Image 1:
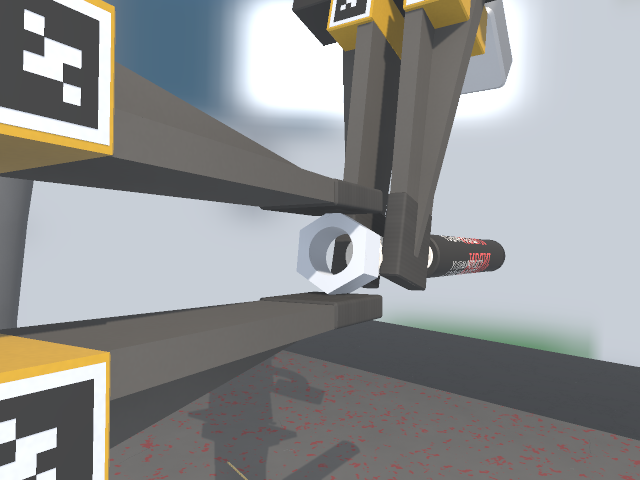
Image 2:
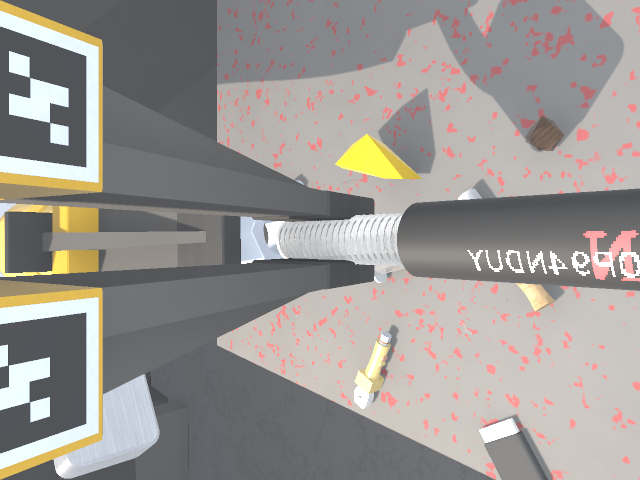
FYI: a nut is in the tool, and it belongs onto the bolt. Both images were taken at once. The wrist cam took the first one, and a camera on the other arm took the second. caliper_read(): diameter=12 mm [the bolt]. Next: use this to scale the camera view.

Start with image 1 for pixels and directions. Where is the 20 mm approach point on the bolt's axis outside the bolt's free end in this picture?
(324, 256)
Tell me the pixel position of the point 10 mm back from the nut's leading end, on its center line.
(330, 250)
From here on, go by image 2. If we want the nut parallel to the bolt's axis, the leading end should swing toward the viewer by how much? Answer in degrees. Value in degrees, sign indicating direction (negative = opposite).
8
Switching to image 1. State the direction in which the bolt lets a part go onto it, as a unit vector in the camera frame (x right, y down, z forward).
[0.54, 0.02, 0.84]
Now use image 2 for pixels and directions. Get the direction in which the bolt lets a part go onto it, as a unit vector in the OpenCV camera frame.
[0.70, 0.00, -0.71]
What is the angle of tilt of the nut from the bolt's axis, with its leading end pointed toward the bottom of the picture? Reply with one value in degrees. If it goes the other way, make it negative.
-5
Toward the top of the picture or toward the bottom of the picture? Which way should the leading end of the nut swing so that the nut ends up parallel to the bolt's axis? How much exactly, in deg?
5° down
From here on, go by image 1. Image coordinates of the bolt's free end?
(362, 256)
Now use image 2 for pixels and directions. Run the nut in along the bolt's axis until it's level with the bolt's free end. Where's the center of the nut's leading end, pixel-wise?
(291, 231)
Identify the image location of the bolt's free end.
(291, 239)
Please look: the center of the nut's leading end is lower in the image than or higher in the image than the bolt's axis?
higher
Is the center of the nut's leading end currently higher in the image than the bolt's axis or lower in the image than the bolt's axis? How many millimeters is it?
2.2 mm higher
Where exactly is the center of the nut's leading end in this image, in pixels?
(279, 232)
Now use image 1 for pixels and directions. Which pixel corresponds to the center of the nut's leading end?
(346, 256)
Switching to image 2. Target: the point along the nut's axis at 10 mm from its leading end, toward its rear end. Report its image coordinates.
(253, 235)
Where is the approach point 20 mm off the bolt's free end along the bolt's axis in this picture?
(247, 239)
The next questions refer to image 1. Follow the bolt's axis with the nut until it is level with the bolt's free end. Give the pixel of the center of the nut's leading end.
(355, 256)
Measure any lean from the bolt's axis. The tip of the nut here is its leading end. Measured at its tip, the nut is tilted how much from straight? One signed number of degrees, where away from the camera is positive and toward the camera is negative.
+5°
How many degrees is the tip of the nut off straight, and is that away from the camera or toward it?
5°, away from the camera
